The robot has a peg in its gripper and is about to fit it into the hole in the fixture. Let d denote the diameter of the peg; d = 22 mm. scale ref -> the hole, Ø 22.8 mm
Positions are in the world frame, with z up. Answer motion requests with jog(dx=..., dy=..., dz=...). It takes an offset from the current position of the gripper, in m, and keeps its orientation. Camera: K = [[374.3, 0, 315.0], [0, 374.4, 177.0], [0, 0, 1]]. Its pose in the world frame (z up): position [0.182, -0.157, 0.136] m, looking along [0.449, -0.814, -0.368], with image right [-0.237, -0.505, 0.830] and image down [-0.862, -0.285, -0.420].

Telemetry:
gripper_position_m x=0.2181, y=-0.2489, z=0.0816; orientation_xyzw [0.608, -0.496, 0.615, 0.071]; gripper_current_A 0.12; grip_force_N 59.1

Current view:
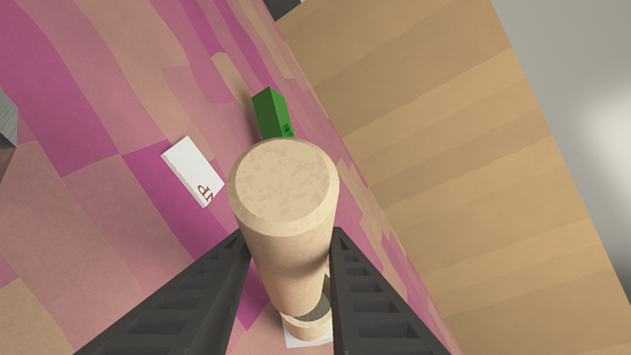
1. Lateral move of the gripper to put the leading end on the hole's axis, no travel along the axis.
jog(dx=-0.0025, dy=-0.0025, dz=0.0040)

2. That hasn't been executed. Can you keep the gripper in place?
jog(dx=0.0000, dy=0.0000, dz=0.0000)
